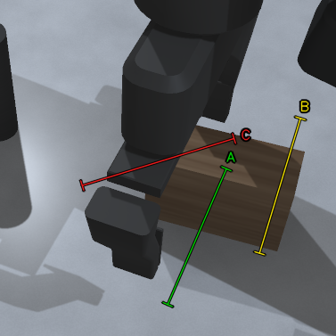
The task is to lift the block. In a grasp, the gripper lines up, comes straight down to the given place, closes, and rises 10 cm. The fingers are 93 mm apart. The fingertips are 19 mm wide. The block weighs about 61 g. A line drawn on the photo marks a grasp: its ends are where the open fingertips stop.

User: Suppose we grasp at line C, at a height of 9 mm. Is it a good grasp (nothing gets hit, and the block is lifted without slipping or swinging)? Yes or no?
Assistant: No
